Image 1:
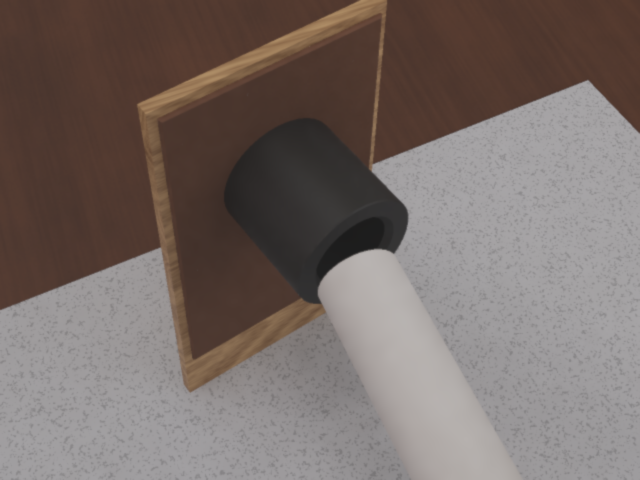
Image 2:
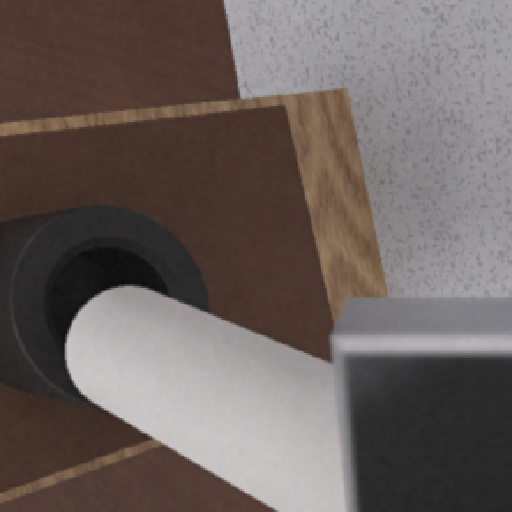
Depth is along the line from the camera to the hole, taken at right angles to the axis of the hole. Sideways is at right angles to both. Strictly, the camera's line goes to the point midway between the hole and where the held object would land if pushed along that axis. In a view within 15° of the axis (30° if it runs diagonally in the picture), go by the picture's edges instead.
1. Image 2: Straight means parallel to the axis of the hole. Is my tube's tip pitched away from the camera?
No.
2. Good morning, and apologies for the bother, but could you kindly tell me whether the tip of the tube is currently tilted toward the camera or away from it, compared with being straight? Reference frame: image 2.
Toward
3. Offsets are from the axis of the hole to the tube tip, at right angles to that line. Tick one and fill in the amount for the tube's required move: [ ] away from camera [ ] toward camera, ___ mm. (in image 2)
Away from camera, 2.1 mm
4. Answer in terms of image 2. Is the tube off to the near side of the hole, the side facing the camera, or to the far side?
near
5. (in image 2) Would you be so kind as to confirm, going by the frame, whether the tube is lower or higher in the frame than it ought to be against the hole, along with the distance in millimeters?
Lower, 7.2 mm
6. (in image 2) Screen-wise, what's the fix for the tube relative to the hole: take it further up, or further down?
Take it further up on the screen.
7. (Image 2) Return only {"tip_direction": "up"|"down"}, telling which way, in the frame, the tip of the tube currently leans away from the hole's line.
{"tip_direction": "up"}
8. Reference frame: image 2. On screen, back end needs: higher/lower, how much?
Higher, 12°
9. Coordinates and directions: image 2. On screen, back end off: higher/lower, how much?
Lower, 12°
